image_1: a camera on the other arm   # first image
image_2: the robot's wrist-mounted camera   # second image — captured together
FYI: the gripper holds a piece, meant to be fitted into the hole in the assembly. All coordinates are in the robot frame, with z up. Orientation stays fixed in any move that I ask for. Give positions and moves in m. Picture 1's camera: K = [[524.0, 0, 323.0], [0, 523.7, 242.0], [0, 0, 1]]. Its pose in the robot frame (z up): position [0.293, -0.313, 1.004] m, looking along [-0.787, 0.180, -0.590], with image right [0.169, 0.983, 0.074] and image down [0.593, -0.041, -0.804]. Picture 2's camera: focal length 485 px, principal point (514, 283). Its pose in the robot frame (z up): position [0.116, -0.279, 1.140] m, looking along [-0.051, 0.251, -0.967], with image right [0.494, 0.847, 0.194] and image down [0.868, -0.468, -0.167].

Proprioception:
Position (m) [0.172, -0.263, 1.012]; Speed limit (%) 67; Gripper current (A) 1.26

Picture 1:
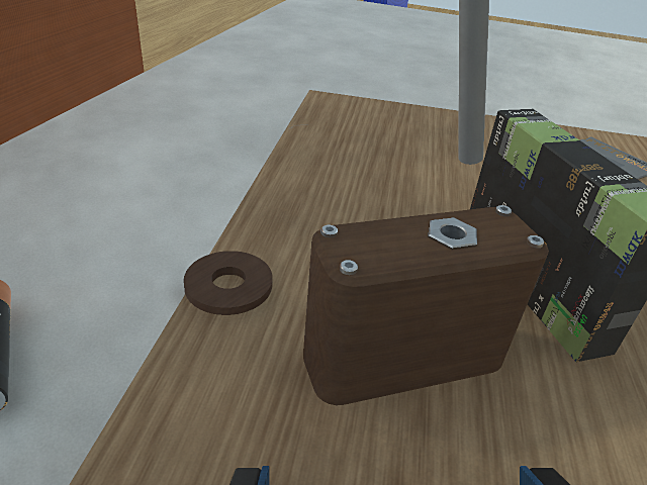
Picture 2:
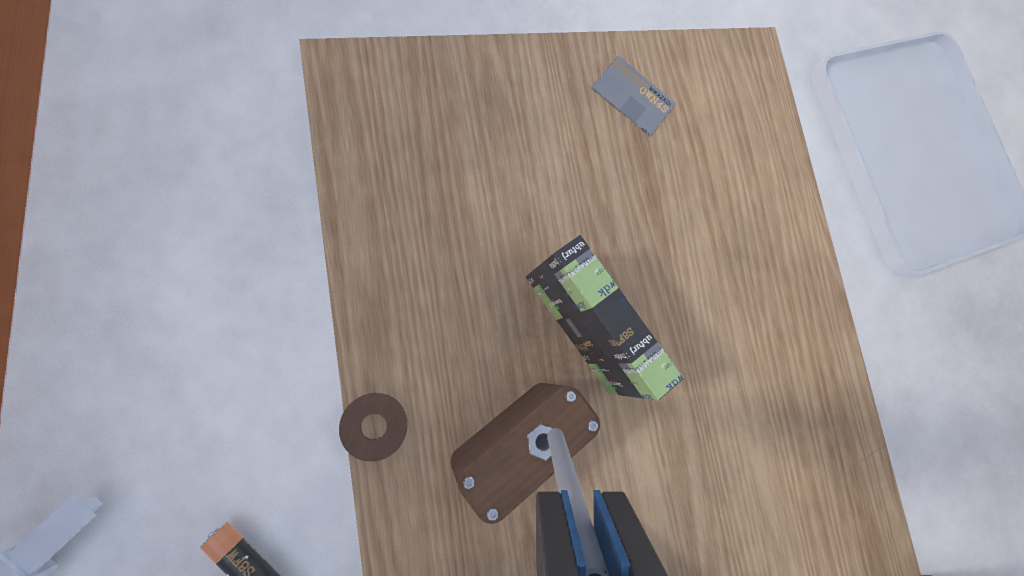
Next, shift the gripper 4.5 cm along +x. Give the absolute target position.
[0.217, -0.263, 1.012]
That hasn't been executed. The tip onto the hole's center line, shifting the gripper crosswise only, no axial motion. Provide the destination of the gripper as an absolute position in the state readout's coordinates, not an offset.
[0.177, -0.265, 1.012]
